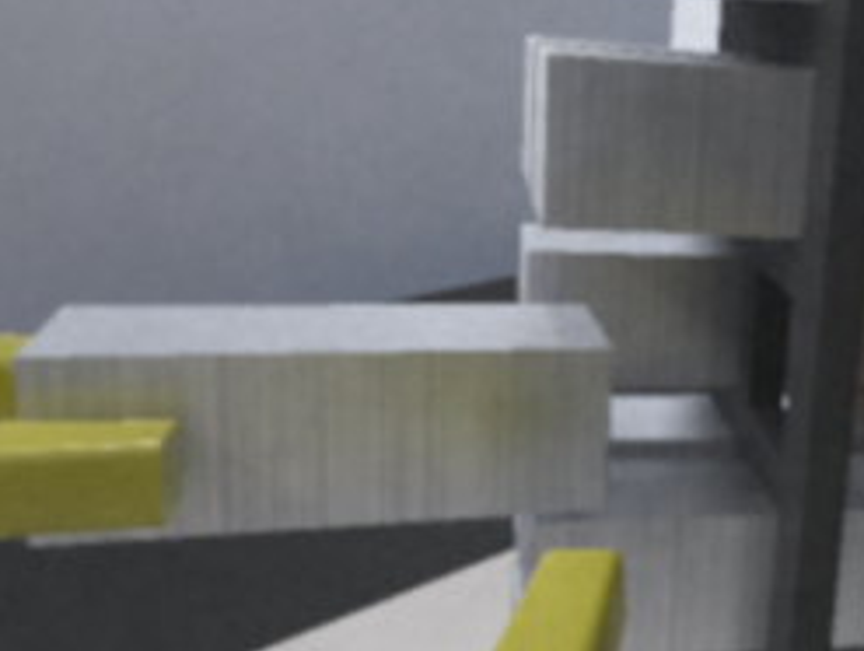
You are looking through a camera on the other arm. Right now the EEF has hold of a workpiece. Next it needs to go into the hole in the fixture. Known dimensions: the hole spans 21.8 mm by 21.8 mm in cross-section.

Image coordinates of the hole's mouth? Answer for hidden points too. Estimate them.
[769, 357]

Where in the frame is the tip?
[596, 402]

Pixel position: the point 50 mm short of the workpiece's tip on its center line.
[163, 416]

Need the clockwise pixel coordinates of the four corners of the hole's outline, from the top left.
[758, 265], [795, 301], [782, 458], [747, 405]

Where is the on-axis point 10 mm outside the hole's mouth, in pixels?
[700, 357]

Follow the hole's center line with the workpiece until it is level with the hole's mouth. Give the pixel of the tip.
[779, 400]

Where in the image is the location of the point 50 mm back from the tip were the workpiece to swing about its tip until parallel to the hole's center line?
[168, 405]

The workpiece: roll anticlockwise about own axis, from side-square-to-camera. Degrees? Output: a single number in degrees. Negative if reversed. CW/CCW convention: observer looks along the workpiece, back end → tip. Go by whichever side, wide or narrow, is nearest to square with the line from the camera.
-19

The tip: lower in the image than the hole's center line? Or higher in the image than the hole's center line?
lower

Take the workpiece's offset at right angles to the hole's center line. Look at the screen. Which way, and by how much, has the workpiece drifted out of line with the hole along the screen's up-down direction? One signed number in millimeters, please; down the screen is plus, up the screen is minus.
+6.0 mm

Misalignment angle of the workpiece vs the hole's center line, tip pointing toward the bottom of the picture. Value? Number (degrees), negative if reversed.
-1

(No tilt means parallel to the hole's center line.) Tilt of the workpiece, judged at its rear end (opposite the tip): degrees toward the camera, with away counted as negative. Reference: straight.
3°

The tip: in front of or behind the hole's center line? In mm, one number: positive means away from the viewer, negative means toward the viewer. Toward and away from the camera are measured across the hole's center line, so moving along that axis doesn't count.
-5.2

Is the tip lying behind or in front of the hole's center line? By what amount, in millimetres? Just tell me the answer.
in front, 5.2 mm
